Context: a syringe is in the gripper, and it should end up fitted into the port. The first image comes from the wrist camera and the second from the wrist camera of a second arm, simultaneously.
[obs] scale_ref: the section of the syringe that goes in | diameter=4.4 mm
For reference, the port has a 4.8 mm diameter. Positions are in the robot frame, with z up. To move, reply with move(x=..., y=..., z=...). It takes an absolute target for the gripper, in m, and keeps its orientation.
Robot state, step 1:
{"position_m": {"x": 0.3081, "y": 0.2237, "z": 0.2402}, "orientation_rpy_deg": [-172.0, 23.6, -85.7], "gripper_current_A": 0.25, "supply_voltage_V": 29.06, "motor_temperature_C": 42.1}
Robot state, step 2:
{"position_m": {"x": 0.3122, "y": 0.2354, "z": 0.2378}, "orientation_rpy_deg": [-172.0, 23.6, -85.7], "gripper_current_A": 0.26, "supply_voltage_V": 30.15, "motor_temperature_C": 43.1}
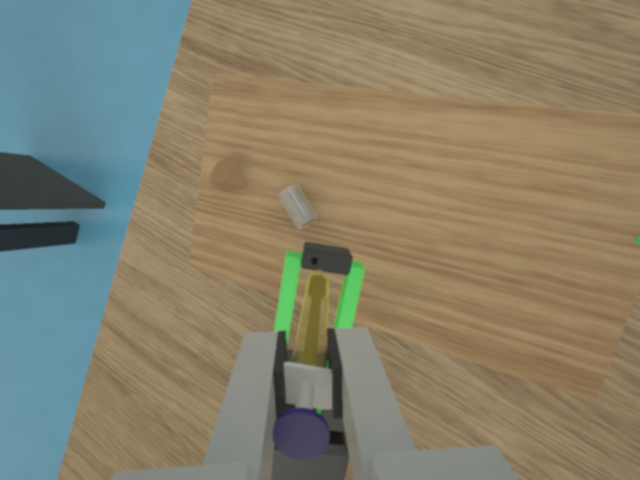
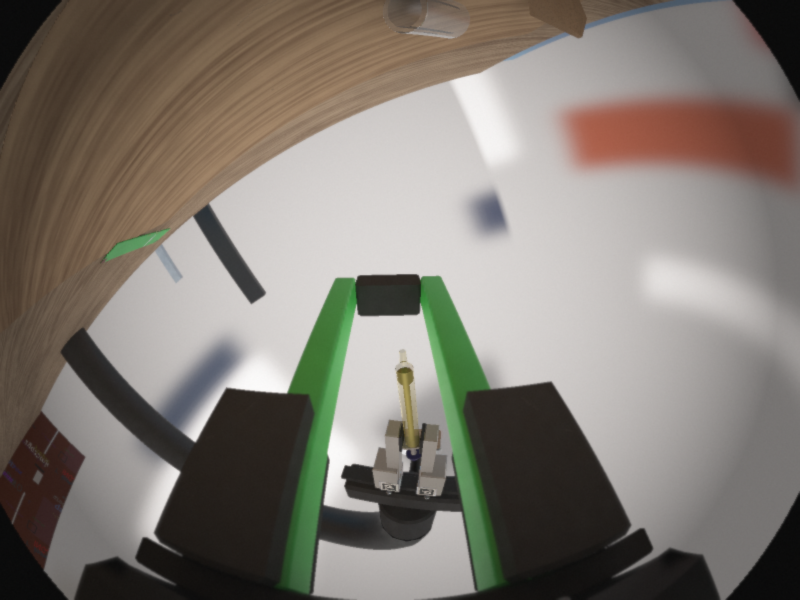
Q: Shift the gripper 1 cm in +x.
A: move(x=0.3222, y=0.2354, z=0.2378)

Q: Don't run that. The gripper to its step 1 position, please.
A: move(x=0.3081, y=0.2237, z=0.2402)
